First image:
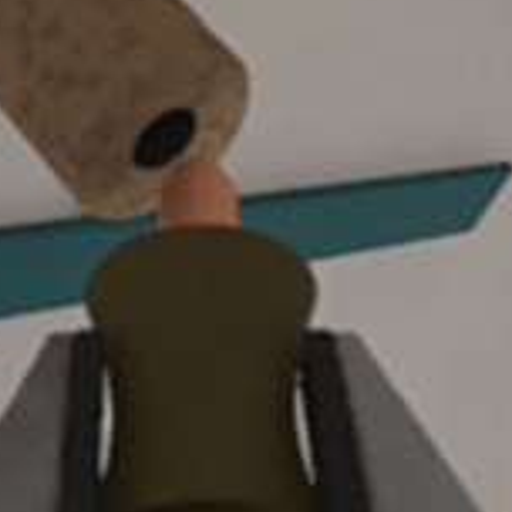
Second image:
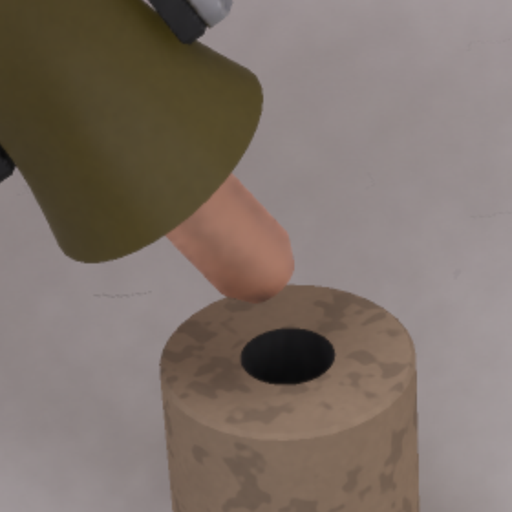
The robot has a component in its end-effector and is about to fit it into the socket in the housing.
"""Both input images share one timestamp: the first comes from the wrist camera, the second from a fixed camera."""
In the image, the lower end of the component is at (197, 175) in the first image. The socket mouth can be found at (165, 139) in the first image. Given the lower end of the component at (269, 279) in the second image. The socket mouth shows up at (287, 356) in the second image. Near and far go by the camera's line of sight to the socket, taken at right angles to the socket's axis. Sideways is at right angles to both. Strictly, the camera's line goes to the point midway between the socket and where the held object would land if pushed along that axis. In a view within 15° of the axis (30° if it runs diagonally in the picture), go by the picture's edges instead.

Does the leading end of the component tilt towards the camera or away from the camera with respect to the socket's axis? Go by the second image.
away
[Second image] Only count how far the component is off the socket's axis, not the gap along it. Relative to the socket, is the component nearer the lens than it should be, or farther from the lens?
Farther
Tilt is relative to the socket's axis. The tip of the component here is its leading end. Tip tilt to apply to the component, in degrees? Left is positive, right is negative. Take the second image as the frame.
+34°
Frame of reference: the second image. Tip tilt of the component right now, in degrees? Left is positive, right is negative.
-34°
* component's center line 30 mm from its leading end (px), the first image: (204, 447)
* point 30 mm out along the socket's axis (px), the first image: (355, 351)
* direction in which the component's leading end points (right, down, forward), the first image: [0.00, -0.82, 0.57]
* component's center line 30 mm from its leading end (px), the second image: (34, 32)
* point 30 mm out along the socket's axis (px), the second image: (270, 43)
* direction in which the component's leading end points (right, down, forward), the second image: [0.55, 0.63, 0.55]
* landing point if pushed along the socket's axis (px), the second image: (273, 345)
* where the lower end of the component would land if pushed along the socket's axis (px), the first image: (157, 131)
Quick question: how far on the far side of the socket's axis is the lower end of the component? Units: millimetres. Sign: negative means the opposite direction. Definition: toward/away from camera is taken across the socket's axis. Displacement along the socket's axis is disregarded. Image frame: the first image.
-2
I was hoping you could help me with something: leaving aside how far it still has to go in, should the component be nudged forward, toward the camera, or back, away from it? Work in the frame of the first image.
back
